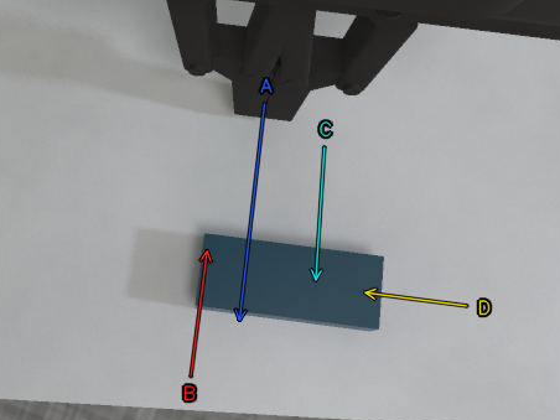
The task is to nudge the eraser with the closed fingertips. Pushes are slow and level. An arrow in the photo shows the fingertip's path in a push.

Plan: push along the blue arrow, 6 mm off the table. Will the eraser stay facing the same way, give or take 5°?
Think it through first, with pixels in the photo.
The push goes from (264, 103) to (239, 320).
In the photo, it goes mostly down.
The center of mass is at (288, 282).
The push's line passes left of the center of mass.
Pushing down, left of the center of mass, turns it counterclockwise.
Answer: No.
